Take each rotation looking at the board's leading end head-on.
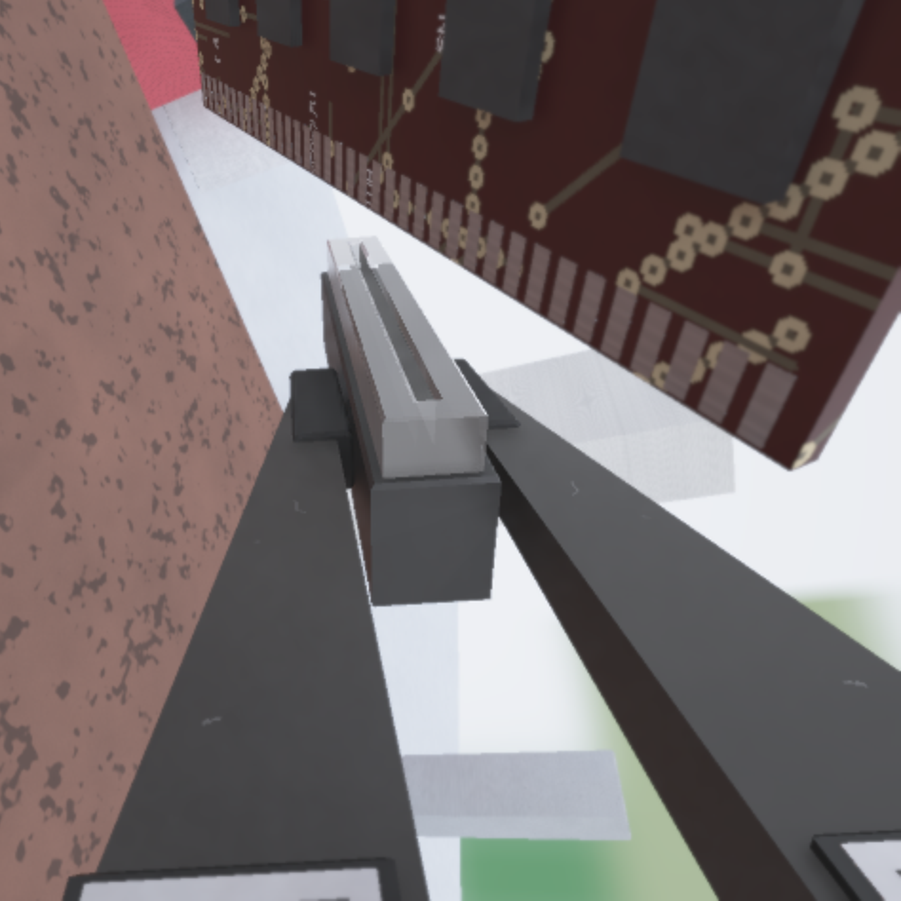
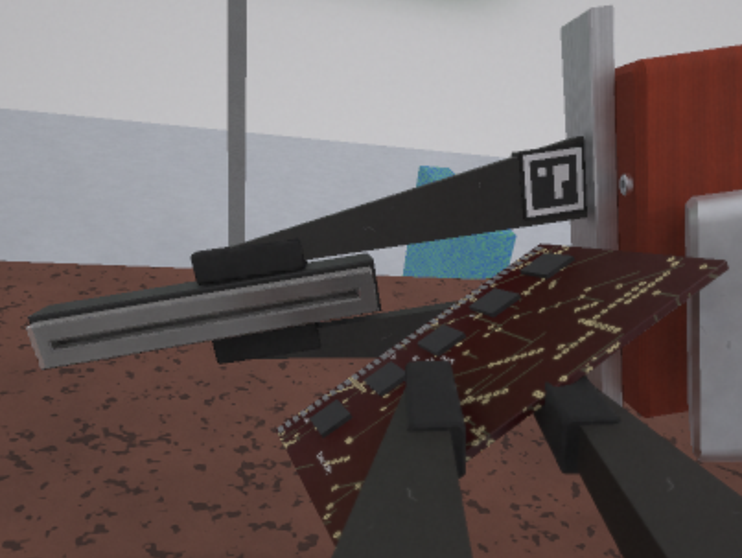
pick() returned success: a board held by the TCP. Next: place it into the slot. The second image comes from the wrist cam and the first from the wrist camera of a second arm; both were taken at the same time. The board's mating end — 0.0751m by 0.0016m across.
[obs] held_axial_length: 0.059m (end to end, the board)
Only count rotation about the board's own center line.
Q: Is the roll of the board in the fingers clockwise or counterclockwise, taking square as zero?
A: Clockwise
